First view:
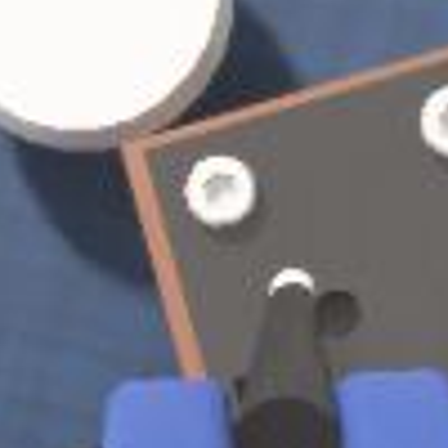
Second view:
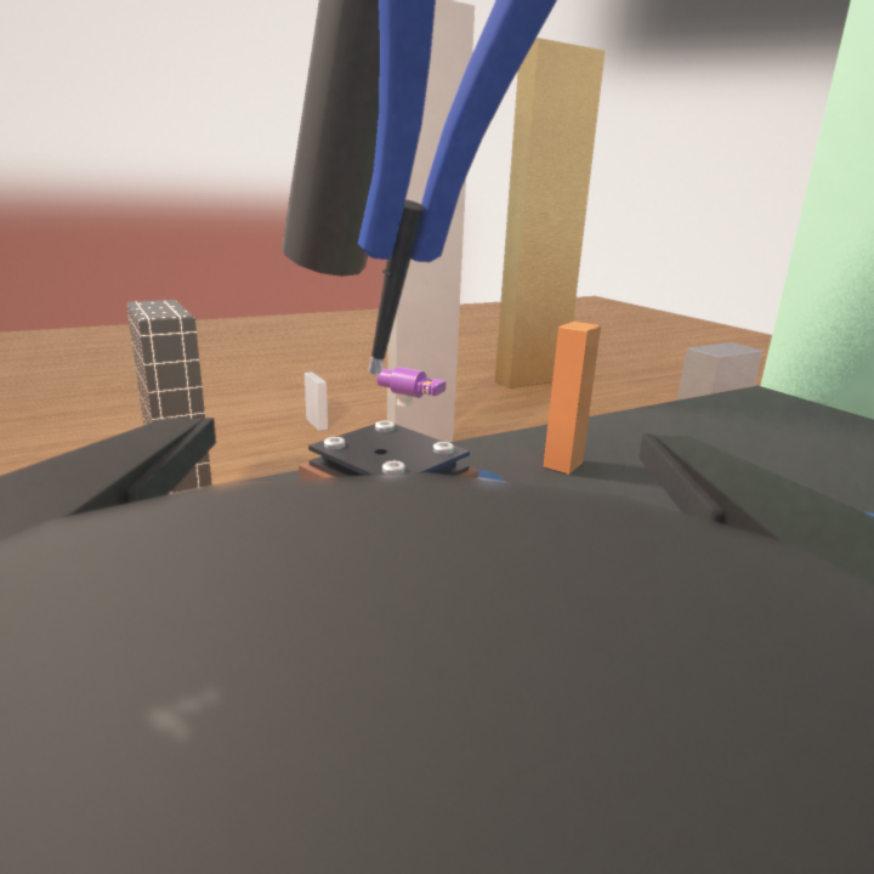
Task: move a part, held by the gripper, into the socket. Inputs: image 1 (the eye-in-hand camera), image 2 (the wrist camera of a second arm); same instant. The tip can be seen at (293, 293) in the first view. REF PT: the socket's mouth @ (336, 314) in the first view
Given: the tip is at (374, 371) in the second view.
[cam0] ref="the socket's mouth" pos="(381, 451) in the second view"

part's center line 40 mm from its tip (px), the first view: (287, 428)
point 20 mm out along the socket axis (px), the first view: (329, 287)
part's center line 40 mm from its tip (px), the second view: (405, 227)
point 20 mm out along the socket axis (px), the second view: (381, 385)
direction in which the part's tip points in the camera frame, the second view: [-0.24, 0.79, 0.57]
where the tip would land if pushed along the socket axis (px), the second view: (374, 454)
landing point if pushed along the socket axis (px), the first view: (306, 325)
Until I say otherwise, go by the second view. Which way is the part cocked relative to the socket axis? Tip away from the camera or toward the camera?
away
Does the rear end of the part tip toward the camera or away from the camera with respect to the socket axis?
toward
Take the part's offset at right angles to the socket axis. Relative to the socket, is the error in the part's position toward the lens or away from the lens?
Toward the lens
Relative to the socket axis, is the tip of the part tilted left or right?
left
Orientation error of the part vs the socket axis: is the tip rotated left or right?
left
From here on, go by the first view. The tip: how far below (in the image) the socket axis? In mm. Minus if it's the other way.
1
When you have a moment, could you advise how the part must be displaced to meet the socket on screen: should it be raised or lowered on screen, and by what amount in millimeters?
Raised, 1 mm
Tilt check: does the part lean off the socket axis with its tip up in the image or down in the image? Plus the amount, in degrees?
up, 18°
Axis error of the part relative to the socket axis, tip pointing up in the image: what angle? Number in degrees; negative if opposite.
18
